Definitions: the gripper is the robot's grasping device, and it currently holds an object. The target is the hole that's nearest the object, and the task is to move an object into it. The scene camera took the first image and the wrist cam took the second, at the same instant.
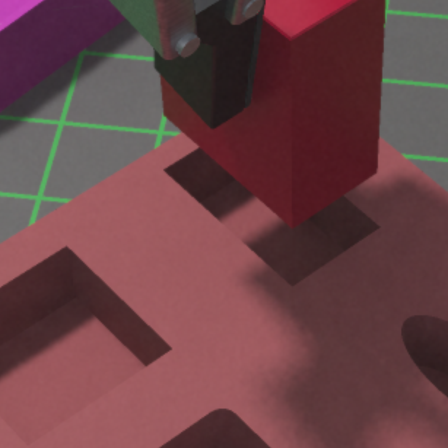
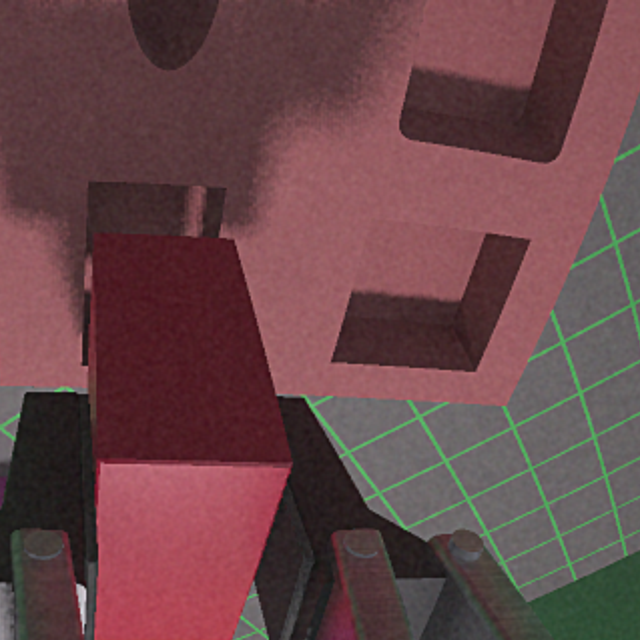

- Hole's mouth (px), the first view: (270,198)
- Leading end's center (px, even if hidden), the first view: (269,145)
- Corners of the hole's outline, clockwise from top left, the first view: (162,169), (249,115), (380,227), (292,286)
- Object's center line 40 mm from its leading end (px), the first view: (265,8)
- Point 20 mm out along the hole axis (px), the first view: (268,137)
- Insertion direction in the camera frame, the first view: [0.02, 0.56, 0.83]
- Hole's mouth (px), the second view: (148,282)
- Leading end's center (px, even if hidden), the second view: (153,333)
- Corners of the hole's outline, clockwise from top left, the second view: (87,181), (226,187), (198,369), (81,365)
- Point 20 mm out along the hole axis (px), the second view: (155,341)
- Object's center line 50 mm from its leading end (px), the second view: (173,541)
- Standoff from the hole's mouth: 17 mm
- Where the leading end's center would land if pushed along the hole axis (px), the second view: (148,282)
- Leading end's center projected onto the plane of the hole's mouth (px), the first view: (270,197)
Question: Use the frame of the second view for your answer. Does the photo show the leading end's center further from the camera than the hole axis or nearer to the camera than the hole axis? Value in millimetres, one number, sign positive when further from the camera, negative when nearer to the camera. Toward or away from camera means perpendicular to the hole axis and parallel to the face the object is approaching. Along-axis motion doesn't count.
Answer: 0
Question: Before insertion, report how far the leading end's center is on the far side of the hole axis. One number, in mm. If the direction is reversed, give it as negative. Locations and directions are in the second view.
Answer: 0
